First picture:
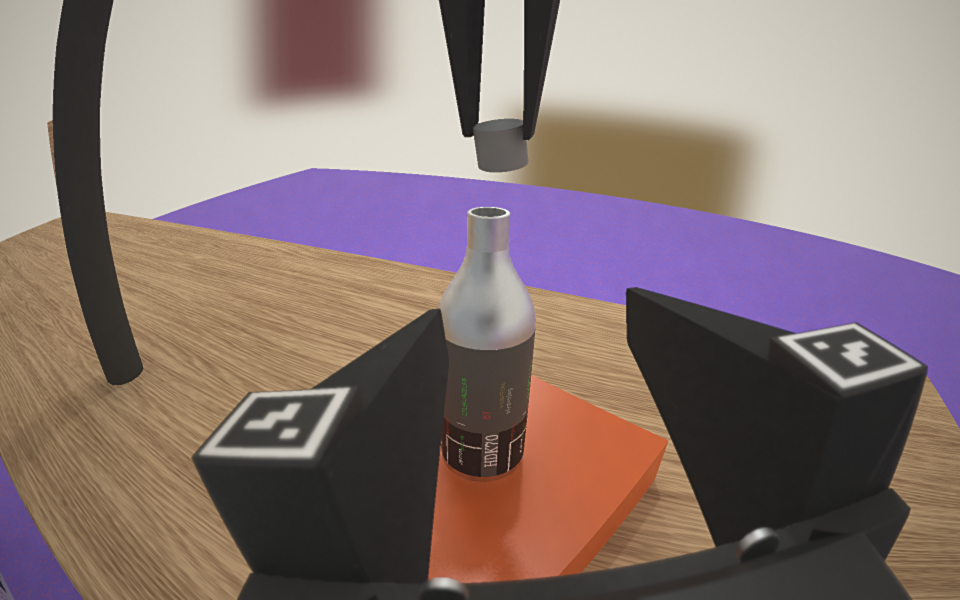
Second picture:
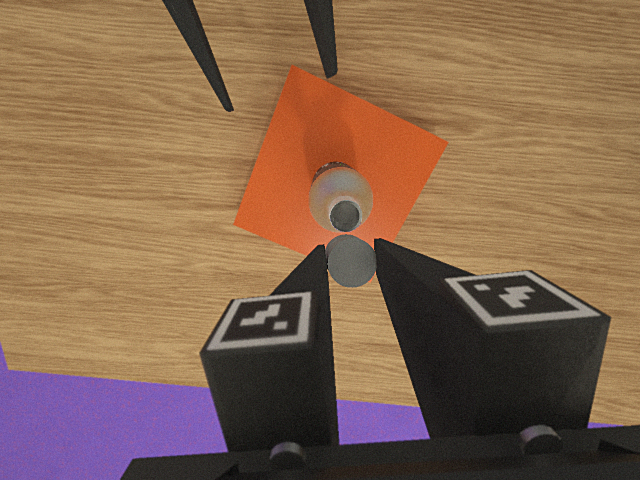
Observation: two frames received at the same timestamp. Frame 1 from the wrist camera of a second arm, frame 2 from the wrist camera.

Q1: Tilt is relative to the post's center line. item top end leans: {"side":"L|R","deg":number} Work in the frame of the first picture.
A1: {"side":"L","deg":8.0}
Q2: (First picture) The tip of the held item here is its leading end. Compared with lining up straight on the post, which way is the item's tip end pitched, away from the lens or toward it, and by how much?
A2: Away from the lens, 8.6°
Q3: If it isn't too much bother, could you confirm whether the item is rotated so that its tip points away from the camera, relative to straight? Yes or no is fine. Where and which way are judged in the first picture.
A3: Yes
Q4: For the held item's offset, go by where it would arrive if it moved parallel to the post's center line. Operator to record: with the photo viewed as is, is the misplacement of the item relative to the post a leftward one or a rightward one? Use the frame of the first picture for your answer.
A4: Rightward
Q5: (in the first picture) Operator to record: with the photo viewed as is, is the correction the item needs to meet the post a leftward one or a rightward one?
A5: Leftward
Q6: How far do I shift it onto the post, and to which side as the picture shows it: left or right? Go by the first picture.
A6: 5.7 mm to the left
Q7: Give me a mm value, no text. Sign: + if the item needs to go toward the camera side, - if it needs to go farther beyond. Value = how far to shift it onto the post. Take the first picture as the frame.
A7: 15.5
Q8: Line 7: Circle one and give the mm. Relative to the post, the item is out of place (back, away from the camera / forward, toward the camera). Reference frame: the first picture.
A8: Back, away from the camera, 15.5 mm
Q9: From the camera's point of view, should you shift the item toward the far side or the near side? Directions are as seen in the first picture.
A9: The near side
